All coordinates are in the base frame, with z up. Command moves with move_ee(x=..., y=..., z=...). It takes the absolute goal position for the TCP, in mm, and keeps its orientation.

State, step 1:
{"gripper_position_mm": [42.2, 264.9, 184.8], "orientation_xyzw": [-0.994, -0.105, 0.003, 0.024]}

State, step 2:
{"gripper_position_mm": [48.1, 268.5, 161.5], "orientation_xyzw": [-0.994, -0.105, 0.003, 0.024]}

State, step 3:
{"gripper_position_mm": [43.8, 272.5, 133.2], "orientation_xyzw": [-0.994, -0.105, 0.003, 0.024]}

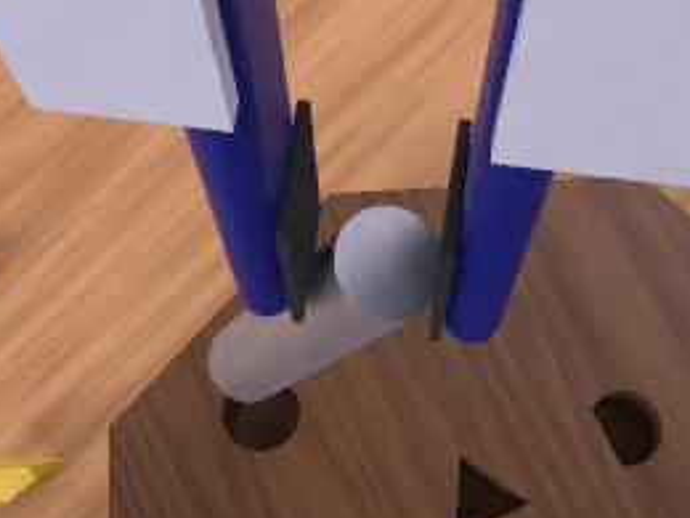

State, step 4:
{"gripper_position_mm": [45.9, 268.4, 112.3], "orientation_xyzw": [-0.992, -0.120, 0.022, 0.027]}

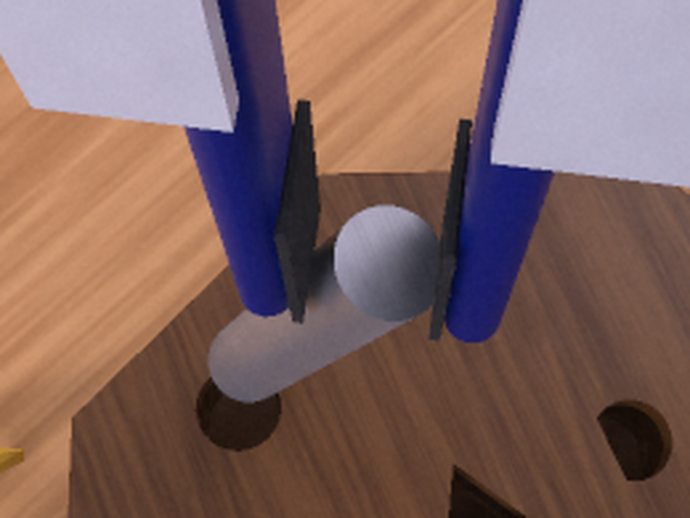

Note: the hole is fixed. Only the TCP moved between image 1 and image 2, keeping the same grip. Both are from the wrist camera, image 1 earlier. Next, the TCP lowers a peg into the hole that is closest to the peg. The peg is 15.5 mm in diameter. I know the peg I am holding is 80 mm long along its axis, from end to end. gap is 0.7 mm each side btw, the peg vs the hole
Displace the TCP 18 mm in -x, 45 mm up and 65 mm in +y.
move_ee(x=27.9, y=333.4, z=157.3)
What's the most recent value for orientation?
[-0.992, -0.120, 0.022, 0.027]
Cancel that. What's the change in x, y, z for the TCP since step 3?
[2.1, -4.1, -20.9]
